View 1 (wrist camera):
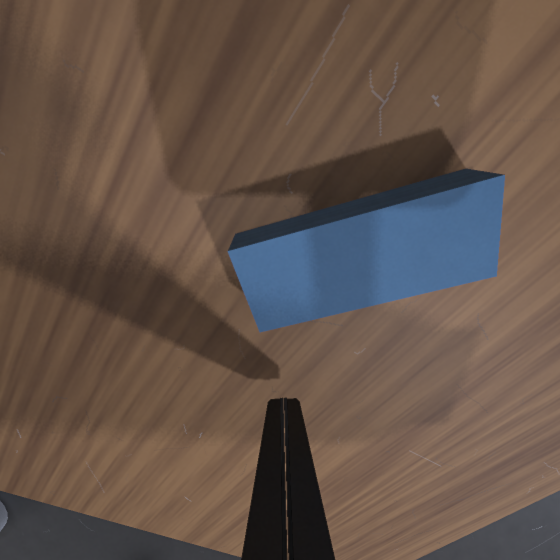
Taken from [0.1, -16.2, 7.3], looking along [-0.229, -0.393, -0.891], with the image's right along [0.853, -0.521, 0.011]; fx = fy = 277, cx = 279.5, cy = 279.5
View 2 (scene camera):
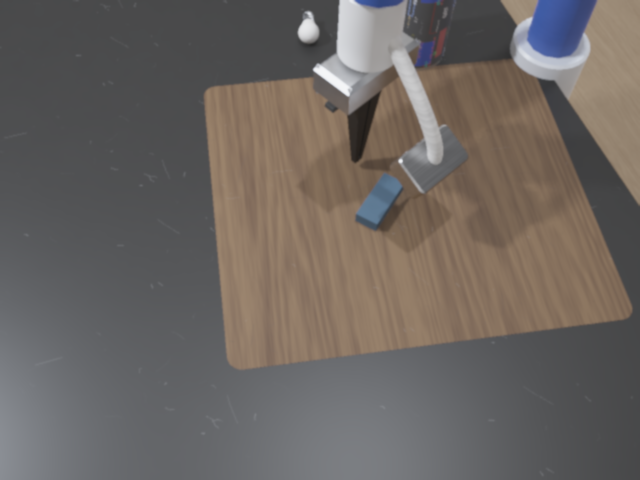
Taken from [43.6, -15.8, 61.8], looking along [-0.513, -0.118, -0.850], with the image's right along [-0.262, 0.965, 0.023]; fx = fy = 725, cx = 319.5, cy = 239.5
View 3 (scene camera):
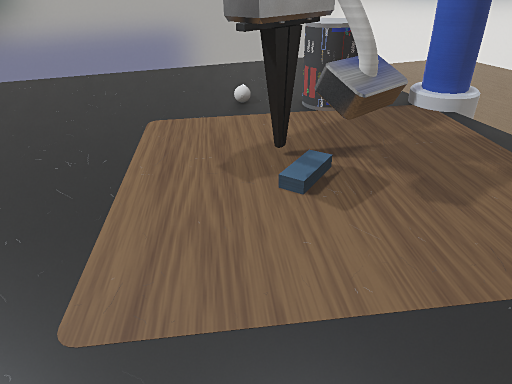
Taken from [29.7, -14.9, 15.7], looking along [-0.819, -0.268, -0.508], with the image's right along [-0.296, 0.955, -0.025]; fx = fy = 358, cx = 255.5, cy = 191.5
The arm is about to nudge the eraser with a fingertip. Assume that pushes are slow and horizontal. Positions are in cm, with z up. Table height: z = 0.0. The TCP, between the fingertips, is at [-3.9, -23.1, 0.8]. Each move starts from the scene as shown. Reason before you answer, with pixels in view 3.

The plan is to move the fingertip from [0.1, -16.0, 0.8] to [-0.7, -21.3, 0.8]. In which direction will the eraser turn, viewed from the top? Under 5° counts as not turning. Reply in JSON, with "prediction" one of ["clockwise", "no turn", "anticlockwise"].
Center of mass: [306, 170]
Path: [346, 171] to [290, 161]
Looking along the push, its line passes 0.9 cm right of the center of mass.
Pushing on the right turns it counterclockwise.
Answer: {"prediction": "anticlockwise"}

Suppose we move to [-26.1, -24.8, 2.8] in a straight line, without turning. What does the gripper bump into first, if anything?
Path of the gripper's tip: [280, 146] to [304, 77]
Height above the table: 0.8 cm to 2.8 cm
After 15.3 cm, a finger hits the can at [313, 22].
Answer: The can

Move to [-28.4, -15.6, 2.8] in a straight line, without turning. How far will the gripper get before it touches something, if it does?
Path of the gripper's tip: [280, 146] to [367, 76]
Height above the table: 0.8 cm to 2.8 cm
After 14.9 cm, a finger hits the can at [347, 23].
Answer: About 14.9 cm

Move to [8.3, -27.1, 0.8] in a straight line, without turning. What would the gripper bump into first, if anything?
Path of the gripper's tip: [280, 146] to [194, 201]
Height above the table: 0.8 cm to 0.8 cm
Nothing is in the way.
Answer: Nothing

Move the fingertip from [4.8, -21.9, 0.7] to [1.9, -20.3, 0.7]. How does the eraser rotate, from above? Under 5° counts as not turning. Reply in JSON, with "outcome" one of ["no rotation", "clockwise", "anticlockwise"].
Center of mass: [306, 170]
Path: [269, 190] to [294, 176]
The line of the push goes through the center of mass.
That leaves almost no lever to turn it.
Answer: {"outcome": "no rotation"}

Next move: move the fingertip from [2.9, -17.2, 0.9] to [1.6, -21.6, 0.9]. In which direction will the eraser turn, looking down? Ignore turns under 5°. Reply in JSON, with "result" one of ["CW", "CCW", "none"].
Center of mass: [306, 170]
Path: [329, 184] to [281, 171]
Looking along the push, its line passes 1.6 cm left of the center of mass.
Pushing on the left turns it clockwise.
Answer: {"result": "CW"}
